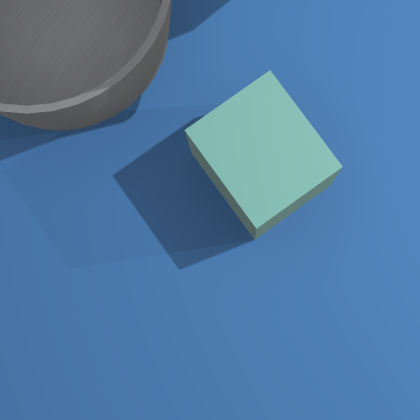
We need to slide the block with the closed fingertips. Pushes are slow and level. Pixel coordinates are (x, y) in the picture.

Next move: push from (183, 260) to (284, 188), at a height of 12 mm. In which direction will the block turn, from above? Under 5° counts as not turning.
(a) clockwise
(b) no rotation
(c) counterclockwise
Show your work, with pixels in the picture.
In the picture, it goes mostly right.
The center of mass is at (262, 159). Projected to the push's height, it's at (261, 164).
The push's line passes below the center of mass.
Pushing right, below the center of mass, turns it counterclockwise.
Answer: c
